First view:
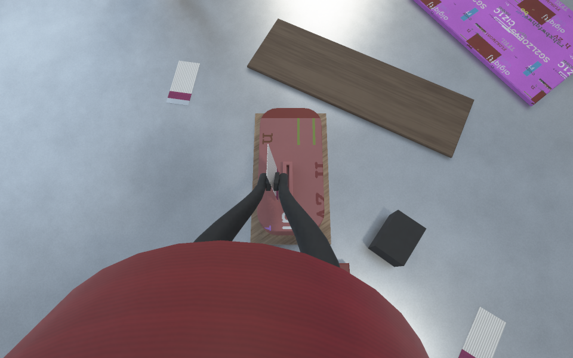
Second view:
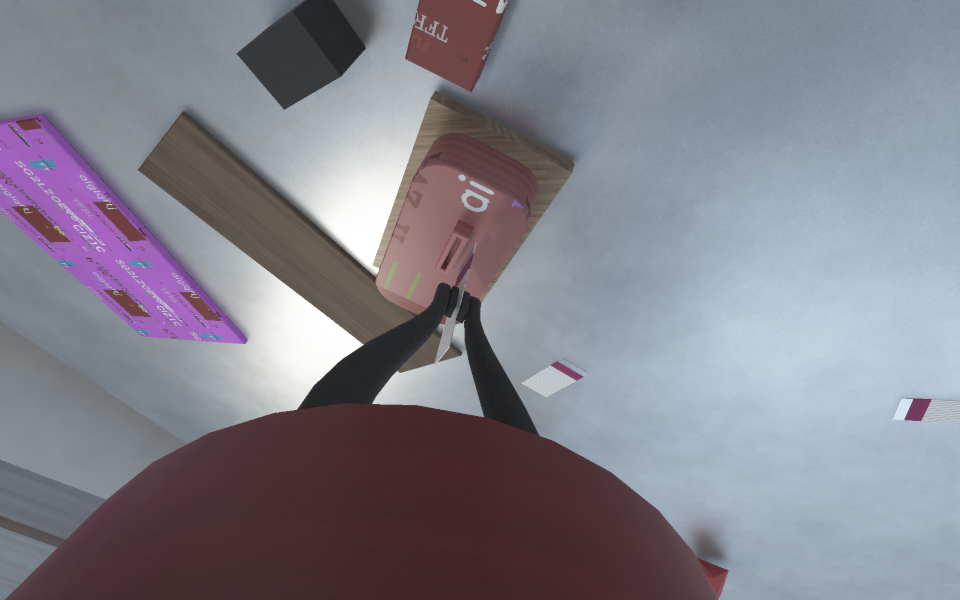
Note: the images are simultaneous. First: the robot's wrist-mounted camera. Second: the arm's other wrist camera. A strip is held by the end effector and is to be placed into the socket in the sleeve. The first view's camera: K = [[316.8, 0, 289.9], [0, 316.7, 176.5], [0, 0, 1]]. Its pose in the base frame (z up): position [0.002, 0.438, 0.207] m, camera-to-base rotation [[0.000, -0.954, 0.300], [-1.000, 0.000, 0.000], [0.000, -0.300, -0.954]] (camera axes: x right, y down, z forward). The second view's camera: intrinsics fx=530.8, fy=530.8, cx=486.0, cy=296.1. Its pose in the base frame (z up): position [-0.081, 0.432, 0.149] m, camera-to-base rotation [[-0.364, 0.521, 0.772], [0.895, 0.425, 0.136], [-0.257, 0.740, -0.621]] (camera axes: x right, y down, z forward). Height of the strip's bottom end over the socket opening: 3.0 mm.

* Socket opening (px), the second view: [450, 254]
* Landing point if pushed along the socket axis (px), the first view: [279, 189]
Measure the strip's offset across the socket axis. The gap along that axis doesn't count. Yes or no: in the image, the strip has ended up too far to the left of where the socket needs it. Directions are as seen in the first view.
Yes
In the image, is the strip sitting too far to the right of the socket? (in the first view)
No
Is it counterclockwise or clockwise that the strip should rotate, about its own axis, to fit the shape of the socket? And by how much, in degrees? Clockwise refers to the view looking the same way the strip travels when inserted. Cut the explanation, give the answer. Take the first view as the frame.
0 degrees
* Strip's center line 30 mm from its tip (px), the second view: [446, 335]
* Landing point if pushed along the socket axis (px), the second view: [470, 250]
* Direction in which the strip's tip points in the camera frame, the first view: [0.11, 0.40, 0.91]
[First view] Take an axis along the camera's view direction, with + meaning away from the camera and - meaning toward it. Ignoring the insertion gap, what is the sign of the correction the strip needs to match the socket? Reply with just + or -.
+
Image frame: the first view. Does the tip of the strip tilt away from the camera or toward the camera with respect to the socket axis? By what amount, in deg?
Toward, 7 degrees
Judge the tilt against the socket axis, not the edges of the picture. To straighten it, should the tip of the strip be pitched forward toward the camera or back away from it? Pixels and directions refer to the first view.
The tip should be pitched back away from the camera.
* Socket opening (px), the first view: [287, 179]
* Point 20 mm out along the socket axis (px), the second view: [431, 298]
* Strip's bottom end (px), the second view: [467, 256]
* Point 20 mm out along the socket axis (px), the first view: [287, 168]
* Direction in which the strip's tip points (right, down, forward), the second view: [0.19, -0.84, 0.52]
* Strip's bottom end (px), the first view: [279, 188]
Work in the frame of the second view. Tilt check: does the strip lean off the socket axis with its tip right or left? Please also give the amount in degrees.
Left, 6 degrees
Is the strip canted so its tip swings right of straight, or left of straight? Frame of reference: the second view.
Left
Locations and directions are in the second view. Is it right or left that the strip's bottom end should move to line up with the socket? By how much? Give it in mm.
Left, 5.5 mm
